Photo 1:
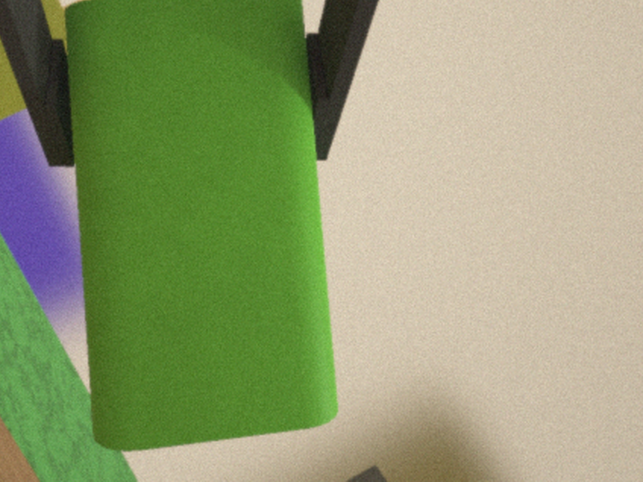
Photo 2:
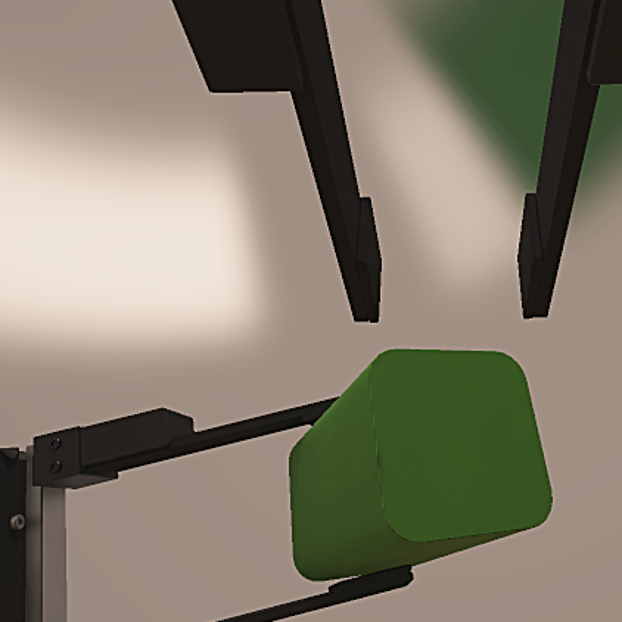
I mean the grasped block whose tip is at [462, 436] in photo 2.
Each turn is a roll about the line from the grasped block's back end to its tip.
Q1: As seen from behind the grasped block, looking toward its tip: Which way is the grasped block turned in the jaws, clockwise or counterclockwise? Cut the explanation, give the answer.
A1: Counterclockwise

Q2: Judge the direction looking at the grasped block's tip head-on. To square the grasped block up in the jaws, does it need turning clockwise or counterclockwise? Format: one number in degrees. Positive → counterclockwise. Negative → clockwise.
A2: 6
